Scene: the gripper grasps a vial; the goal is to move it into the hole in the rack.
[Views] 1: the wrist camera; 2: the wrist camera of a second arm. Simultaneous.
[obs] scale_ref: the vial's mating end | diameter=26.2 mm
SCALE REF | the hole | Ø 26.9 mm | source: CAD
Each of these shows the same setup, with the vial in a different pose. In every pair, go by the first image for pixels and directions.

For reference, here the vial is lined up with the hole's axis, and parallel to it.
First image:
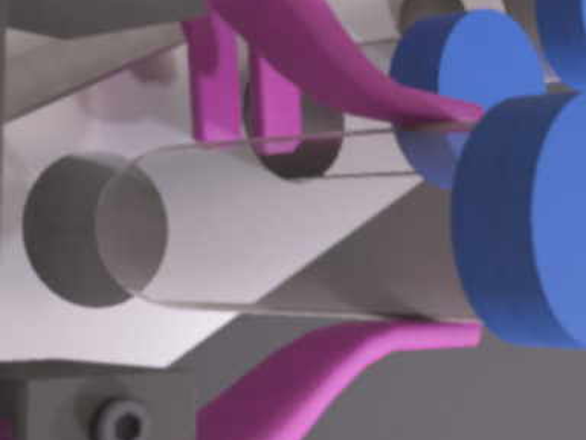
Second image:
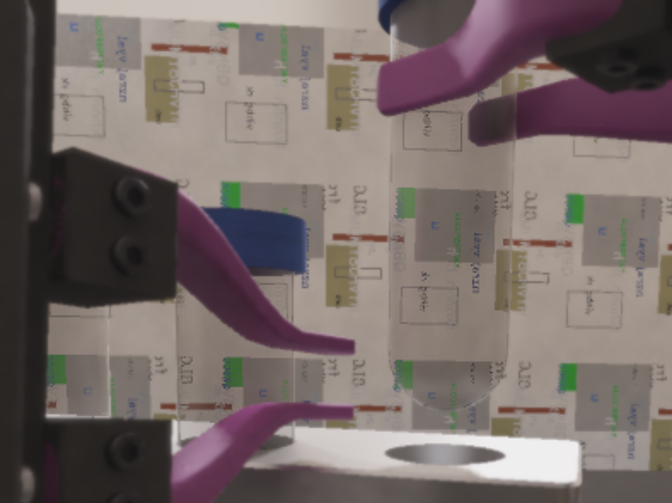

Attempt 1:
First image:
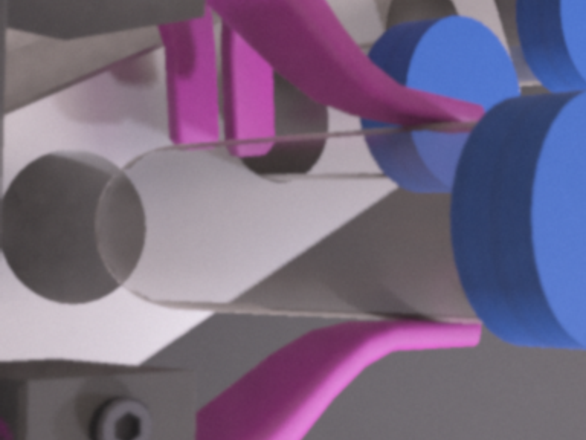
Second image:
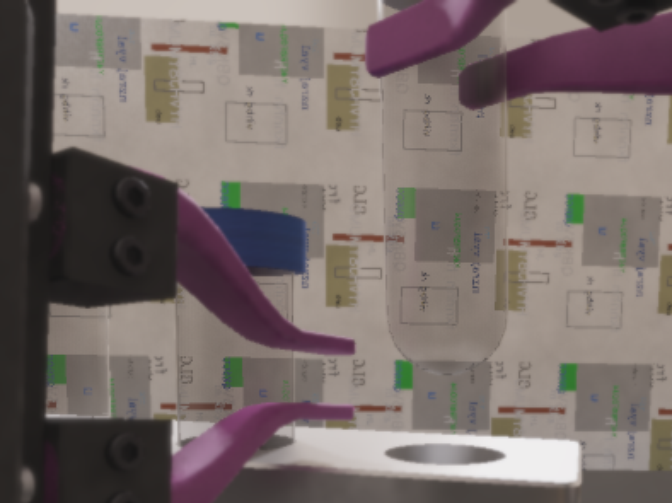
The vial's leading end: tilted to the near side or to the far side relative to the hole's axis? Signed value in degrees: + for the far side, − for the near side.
-2
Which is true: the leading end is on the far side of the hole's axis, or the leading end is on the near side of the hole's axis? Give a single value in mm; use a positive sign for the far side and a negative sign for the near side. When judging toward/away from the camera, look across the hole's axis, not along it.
-0.2
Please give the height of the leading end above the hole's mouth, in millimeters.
17.4 mm

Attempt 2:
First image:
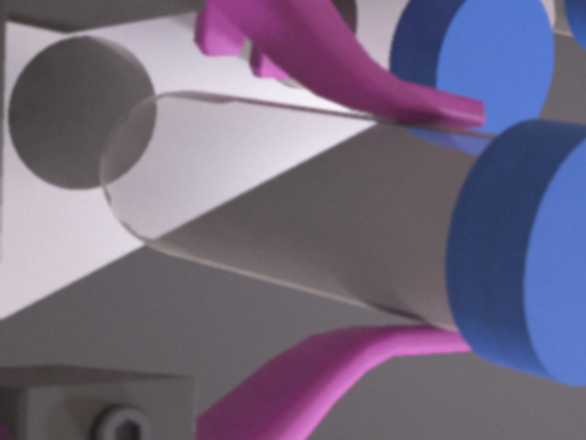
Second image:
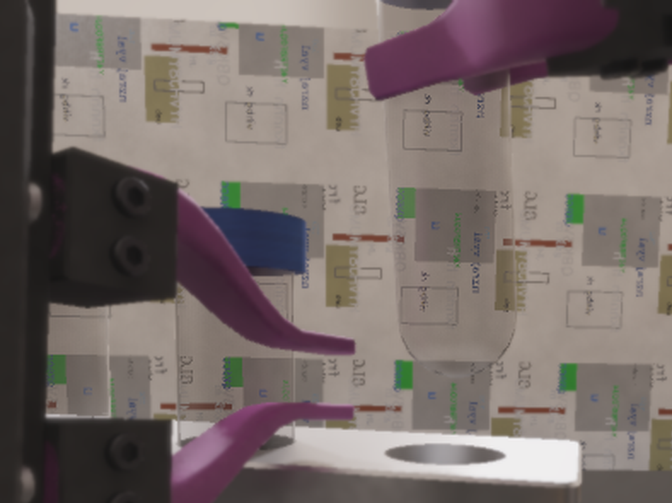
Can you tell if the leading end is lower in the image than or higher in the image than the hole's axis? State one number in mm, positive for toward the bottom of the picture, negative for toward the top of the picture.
4.5
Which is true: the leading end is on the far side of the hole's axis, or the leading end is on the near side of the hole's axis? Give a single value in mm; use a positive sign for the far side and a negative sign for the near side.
1.3
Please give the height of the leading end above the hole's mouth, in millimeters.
16.9 mm

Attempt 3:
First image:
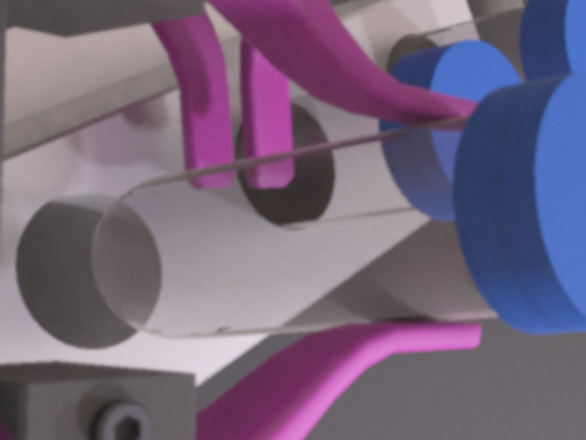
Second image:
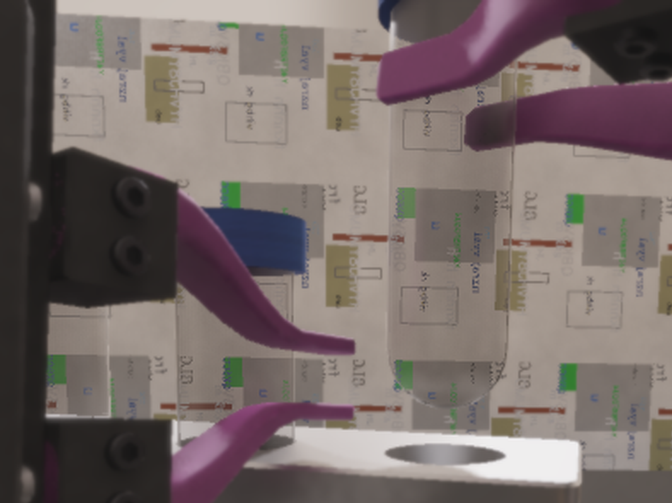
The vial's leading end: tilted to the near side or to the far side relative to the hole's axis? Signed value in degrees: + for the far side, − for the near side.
0
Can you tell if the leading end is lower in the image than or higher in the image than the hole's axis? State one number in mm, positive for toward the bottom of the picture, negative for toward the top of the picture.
-0.1
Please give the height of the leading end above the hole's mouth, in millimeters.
10.1 mm

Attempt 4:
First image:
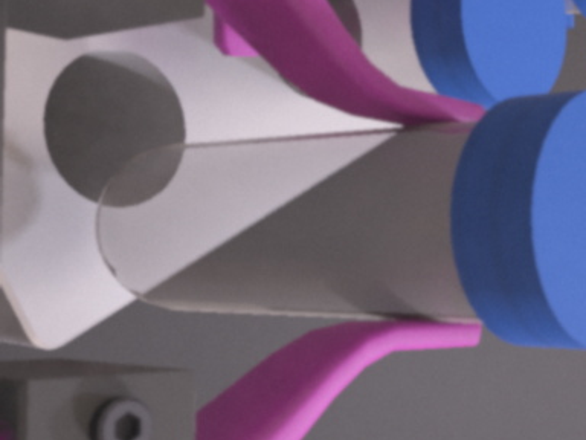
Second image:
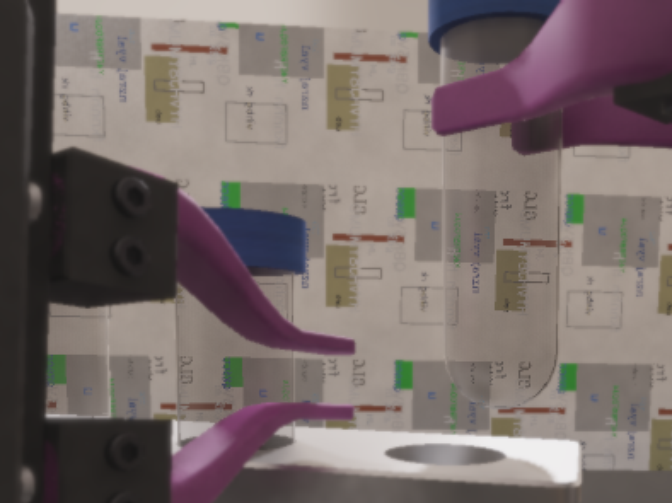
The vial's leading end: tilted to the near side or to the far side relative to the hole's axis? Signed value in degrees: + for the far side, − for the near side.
0
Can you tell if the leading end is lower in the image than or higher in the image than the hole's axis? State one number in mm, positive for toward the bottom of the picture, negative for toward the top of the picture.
16.5
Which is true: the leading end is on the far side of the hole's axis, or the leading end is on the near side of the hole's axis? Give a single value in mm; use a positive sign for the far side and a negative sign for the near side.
-3.3
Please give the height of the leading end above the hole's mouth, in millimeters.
9.1 mm
